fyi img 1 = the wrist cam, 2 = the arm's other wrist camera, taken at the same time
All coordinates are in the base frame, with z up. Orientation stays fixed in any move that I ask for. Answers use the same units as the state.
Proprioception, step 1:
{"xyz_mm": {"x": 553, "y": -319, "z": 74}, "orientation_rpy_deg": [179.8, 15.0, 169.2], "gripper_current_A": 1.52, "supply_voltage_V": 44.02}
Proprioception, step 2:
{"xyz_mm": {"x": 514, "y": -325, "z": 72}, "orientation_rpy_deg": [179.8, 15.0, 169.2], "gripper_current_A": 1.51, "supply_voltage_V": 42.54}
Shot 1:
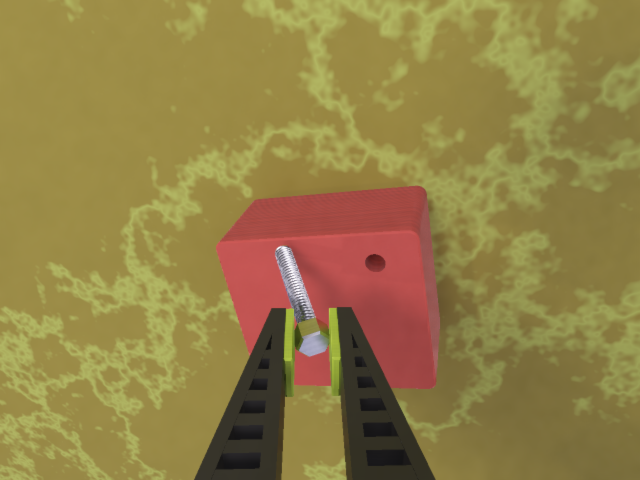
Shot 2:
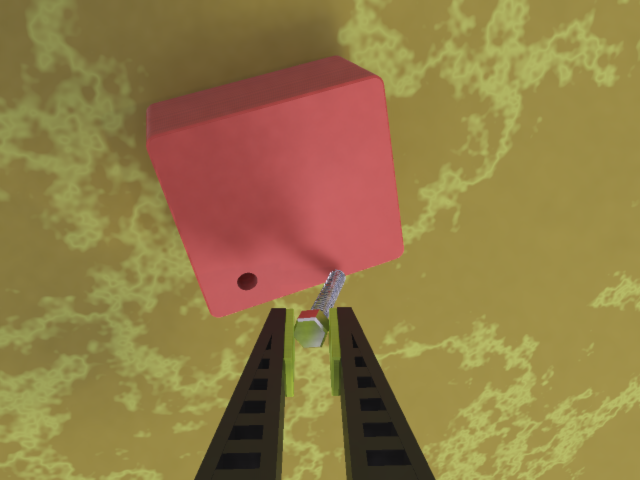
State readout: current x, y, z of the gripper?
{"x": 514, "y": -325, "z": 72}
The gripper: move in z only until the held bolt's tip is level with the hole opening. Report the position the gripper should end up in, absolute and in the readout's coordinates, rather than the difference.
{"x": 514, "y": -325, "z": 69}
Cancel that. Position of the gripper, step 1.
{"x": 553, "y": -319, "z": 74}
